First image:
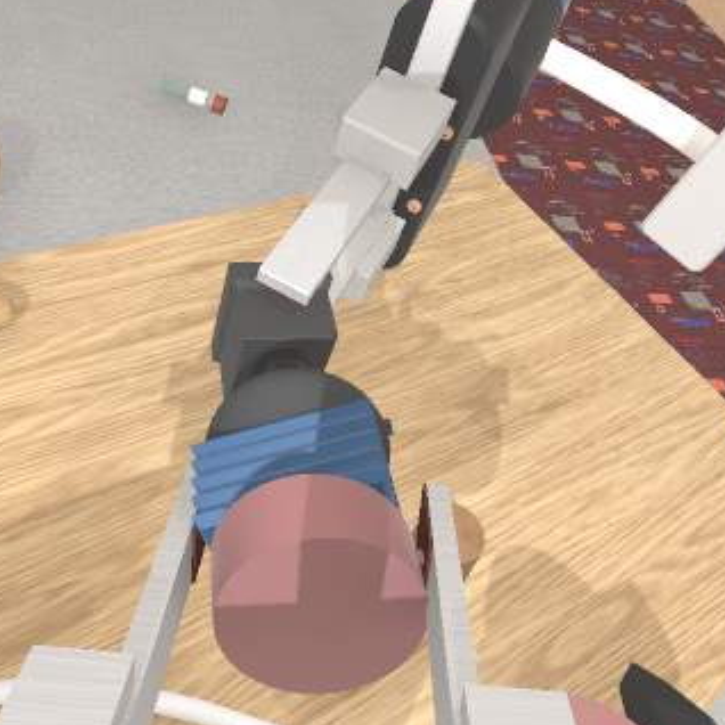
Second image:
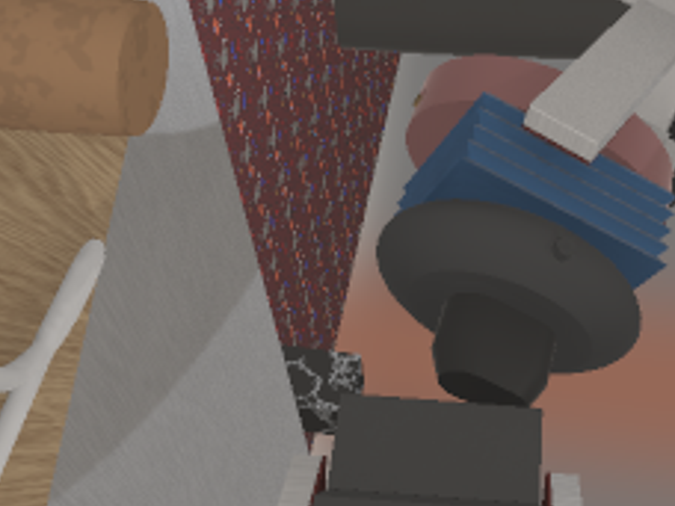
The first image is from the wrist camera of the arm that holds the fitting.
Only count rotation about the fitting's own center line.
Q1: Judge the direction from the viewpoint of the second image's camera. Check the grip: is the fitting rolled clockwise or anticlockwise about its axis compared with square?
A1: Clockwise

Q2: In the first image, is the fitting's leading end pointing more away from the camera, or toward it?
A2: Away

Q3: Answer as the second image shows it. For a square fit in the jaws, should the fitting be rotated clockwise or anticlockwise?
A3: Anticlockwise

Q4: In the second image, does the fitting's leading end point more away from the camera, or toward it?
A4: Toward
